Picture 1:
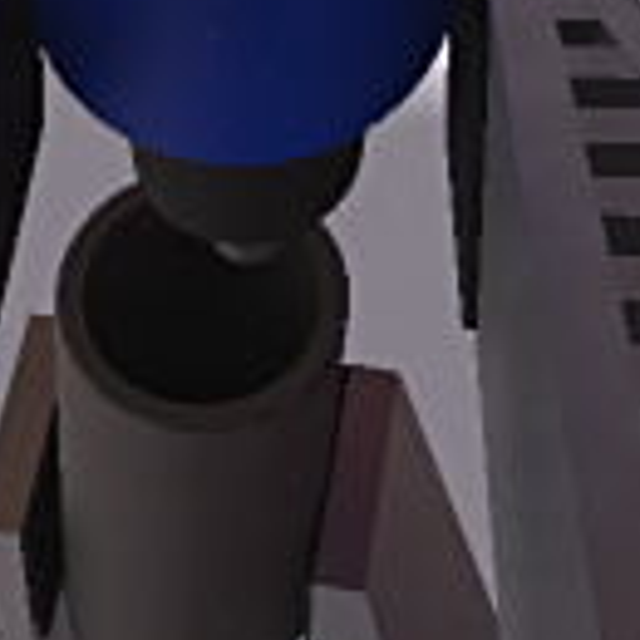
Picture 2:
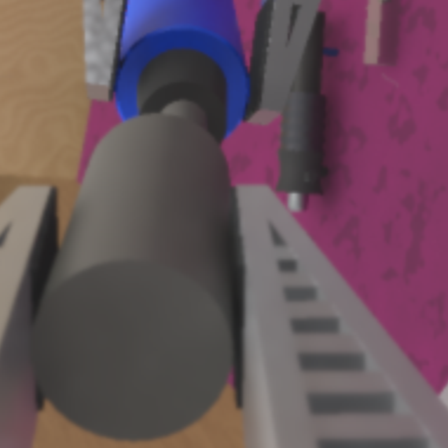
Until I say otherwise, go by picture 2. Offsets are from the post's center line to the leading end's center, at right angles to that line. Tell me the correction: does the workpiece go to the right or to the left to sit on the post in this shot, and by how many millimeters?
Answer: To the right, 3.5 millimeters

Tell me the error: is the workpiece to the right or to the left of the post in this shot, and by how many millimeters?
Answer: To the left, 3.5 millimeters

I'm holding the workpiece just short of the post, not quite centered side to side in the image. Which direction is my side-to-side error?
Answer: Leftward.

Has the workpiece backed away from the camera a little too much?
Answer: Yes

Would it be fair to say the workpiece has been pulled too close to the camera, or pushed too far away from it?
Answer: pushed

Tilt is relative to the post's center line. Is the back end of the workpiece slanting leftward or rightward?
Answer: It slants leftward.

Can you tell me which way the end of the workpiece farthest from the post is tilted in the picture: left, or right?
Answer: Left

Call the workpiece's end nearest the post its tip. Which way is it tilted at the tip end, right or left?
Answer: right

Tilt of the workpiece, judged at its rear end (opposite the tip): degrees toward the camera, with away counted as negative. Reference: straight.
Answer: 2°

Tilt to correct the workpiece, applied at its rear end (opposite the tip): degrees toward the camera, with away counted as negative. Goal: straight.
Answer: -2°

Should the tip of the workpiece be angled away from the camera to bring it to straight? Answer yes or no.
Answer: no
